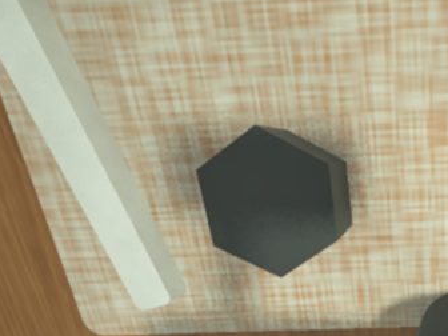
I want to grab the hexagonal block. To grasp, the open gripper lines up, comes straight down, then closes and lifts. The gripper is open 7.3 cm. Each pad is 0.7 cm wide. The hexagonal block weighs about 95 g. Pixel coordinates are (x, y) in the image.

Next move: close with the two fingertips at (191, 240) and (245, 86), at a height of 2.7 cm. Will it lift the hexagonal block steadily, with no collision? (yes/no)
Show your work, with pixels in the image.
Way in: clear.
The fingers overlap it by 1.4 cm from their tips.
They meet a corner or a slope.
That's too steep for friction to hold.
Answer: no
